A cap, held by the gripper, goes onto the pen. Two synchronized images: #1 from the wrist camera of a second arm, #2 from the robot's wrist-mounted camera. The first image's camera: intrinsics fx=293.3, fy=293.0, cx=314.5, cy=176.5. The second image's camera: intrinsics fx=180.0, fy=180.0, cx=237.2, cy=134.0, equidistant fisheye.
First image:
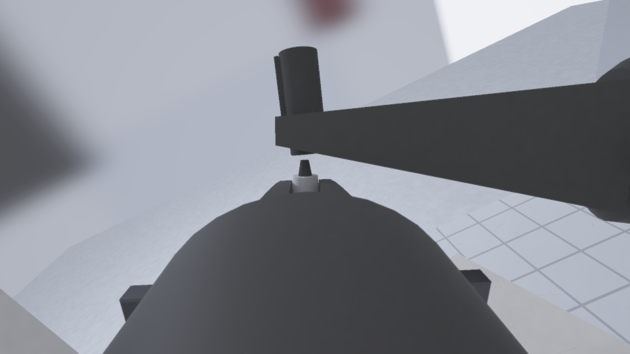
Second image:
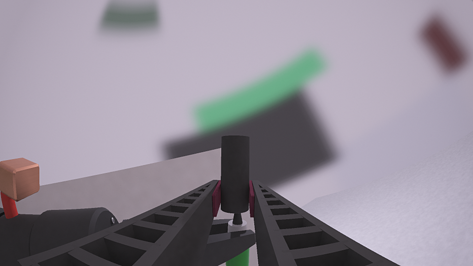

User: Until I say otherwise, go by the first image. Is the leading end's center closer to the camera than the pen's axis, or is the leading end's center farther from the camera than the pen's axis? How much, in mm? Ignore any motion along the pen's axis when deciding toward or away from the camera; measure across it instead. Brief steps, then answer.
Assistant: The first image: leading end at (309, 153), pen at (304, 160)
The second image: leading end at (234, 209), pen at (237, 212)
Let g be the gap along the axis, d the offset away from the first image's camera, and s the offset to the right in the first image
s ≈ 2.6 mm
In the first image it looks 3.5 mm out along the axis: 0.99 g + 0.12 d = 3.5
In the second image it looks -2.0 mm across the axis (right is positive): 0.92 d + 0.38 s = -2.0
Solving: g = 3.9 mm, d = -3.2 mm
Answer: Closer, 3.2 mm

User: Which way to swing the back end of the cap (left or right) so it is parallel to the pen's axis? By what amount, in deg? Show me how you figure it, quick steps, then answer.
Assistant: Leading end at (309, 153)
50 mm back along its center line: (298, 53)
If it were straight, that would be at (306, 52)
The difference has a component of 8.0 px left
At about 2.01 px/mm, that's 8.0 / 2.01 = 4.0 mm
Its back end leans asin(4.0 / 50) = 5° that way, so its leading end points right
Answer: Right, 5 degrees

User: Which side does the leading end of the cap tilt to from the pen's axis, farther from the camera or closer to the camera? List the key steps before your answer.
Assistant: If it were straight, the cap would be seen about 84° from end-on
It's seen about 87° from end-on
Its back end leans 87 - 84 = 3° farther from the camera, so its leading end points closer to the camera
Answer: Closer
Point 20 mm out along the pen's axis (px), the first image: (303, 122)
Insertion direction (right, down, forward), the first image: [0.03, 0.98, 0.18]
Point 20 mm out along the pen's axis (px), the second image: (237, 186)
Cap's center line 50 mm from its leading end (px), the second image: (235, 138)
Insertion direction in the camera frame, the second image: [0.00, 1.00, -0.04]
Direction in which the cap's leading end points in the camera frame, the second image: [-0.01, 0.99, -0.13]
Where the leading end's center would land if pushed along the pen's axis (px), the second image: (234, 214)
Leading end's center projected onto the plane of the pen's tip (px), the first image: (309, 160)
